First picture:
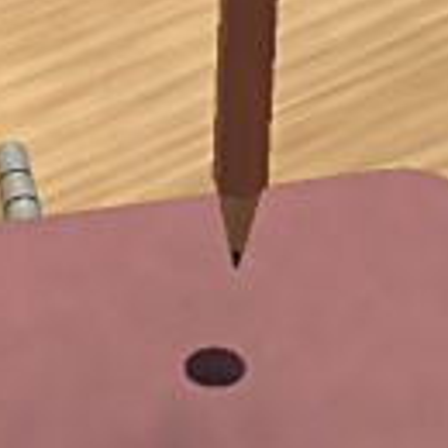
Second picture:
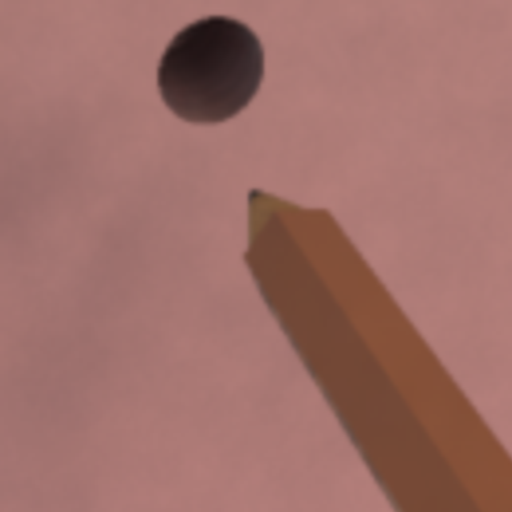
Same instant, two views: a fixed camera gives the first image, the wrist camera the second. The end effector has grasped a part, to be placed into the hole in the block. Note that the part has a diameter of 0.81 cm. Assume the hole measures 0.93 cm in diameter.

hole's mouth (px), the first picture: (214, 367)
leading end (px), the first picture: (235, 266)
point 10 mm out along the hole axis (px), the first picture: (217, 314)
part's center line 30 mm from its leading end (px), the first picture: (244, 87)
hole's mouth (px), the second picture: (211, 71)
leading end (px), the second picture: (253, 193)
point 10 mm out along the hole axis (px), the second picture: (235, 104)
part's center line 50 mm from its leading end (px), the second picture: (422, 442)
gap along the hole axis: 21 mm
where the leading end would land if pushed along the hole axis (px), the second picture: (200, 116)
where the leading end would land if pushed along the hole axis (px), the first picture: (230, 381)
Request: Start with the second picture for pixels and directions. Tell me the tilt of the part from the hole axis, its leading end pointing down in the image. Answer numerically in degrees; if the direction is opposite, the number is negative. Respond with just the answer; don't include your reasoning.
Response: 0.0
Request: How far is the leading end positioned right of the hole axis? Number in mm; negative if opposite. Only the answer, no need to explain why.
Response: 0
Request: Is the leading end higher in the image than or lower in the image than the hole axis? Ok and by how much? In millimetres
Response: lower, 4 mm
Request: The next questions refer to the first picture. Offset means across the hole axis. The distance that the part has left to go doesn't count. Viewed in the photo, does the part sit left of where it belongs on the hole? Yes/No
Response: No
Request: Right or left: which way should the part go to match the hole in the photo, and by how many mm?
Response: Left, 2 mm
